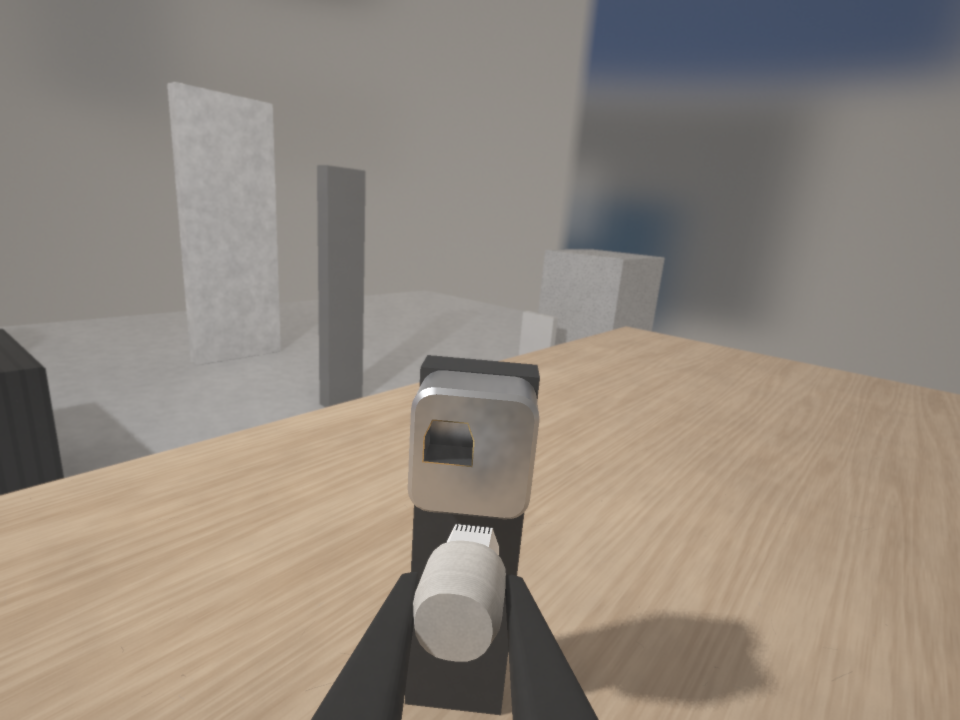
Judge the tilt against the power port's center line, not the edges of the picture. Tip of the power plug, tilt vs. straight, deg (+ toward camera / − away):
-6.2°
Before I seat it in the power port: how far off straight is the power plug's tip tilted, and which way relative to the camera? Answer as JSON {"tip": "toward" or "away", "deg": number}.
{"tip": "away", "deg": 6.2}
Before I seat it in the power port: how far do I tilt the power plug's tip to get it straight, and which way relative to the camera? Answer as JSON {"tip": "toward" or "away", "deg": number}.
{"tip": "toward", "deg": 6.2}
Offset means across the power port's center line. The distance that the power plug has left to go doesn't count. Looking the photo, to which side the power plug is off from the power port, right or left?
Right
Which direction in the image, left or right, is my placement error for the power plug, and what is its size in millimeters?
Right, 13.4 mm
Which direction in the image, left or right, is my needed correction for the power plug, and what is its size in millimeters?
Left, 13.4 mm
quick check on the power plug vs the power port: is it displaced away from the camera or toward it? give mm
away from the camera, 21.1 mm
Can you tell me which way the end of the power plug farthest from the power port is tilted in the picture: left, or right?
Left
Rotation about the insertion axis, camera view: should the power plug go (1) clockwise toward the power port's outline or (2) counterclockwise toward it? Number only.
1
